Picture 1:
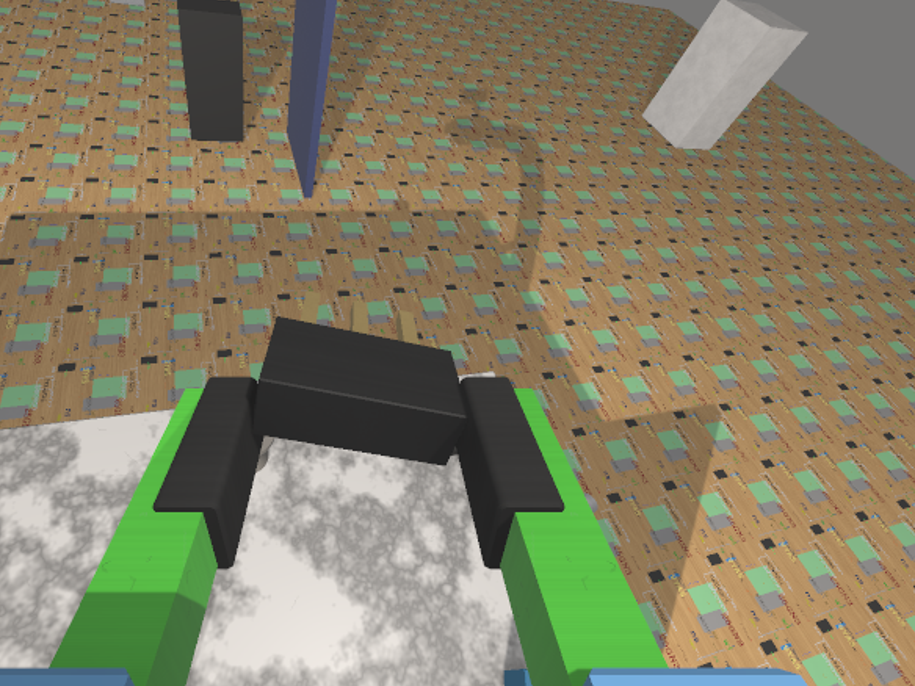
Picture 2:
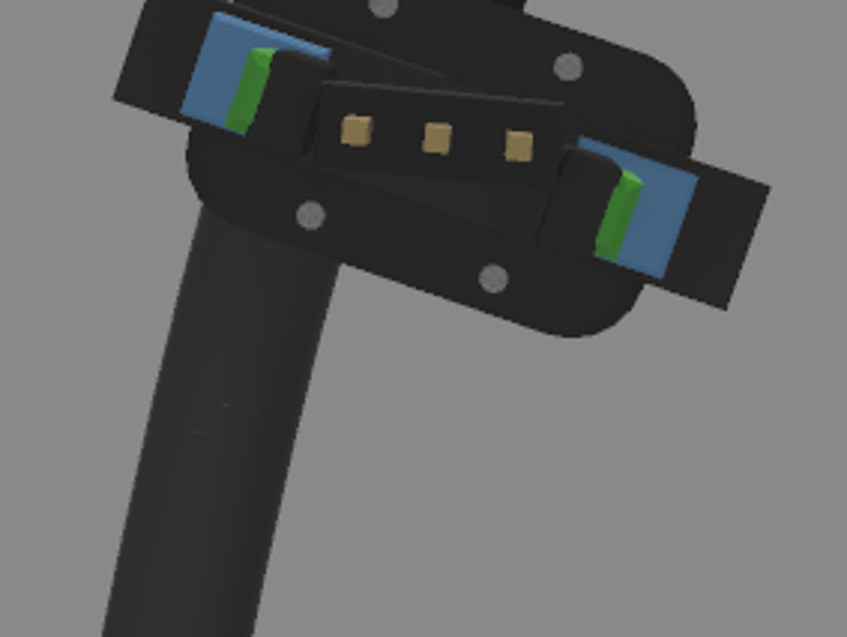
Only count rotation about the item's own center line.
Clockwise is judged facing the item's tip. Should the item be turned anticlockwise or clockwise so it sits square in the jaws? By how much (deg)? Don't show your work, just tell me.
Clockwise, 13°

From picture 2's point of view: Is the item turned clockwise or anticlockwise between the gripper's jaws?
Anticlockwise
